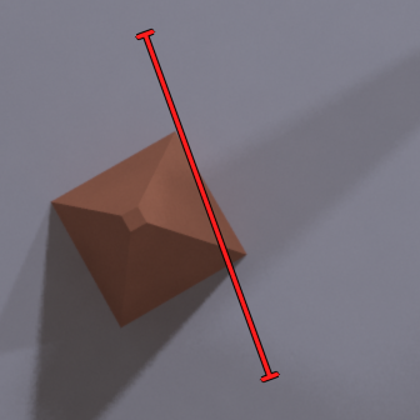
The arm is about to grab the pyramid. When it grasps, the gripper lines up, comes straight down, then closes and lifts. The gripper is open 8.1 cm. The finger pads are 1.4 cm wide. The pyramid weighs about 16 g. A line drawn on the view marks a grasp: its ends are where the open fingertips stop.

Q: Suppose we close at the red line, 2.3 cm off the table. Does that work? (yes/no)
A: no
